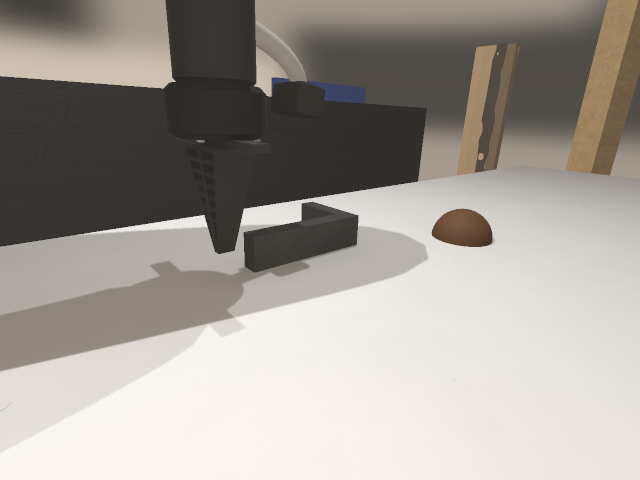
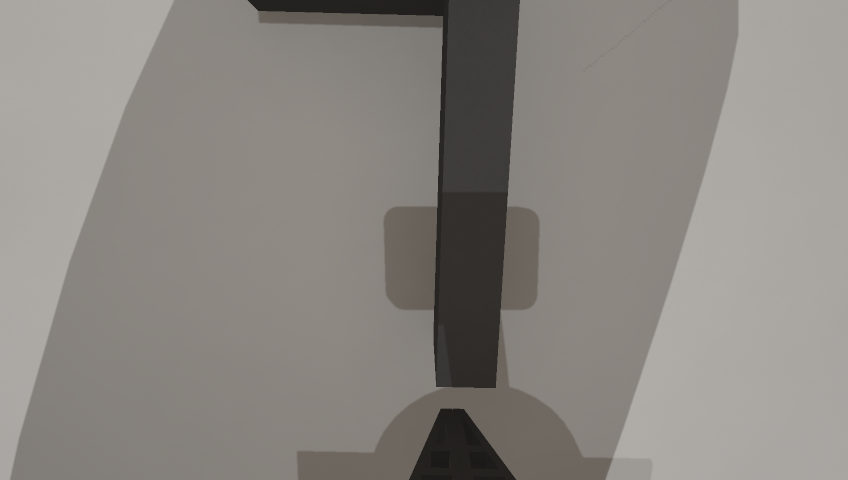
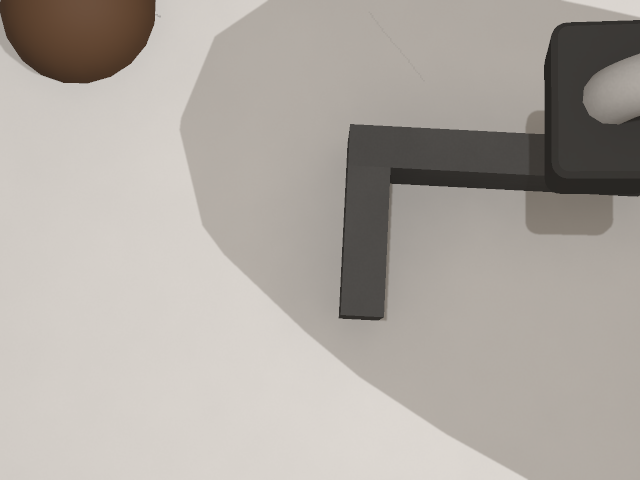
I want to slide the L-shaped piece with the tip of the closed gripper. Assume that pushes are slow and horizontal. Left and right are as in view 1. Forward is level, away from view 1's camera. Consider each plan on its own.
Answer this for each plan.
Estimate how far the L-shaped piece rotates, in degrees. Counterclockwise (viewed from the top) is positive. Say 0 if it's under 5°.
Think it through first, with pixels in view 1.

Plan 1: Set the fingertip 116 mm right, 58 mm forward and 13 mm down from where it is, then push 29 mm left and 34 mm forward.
Center of mass: (312, 232)
Path: (364, 246) to (332, 234)
Looking along the push, its line passes 31 mm right of the center of mass.
Pushing on the right turns it counterclockwise.
Answer: 24

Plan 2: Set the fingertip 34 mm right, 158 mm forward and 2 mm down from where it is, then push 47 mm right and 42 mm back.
Center of mass: (312, 232)
Path: (287, 206) to (327, 216)
Looking along the push, its line passes 47 mm left of the center of mass.
Pushing on the left turns it clockwise.
Answer: -15

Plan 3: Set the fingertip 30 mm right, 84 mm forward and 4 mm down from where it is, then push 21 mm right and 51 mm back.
Center of mass: (312, 232)
Path: (276, 226) to (294, 244)
Looking along the push, its line passes 27 mm right of the center of mass.
Pushing on the right turns it counterclockwise.
Answer: 16
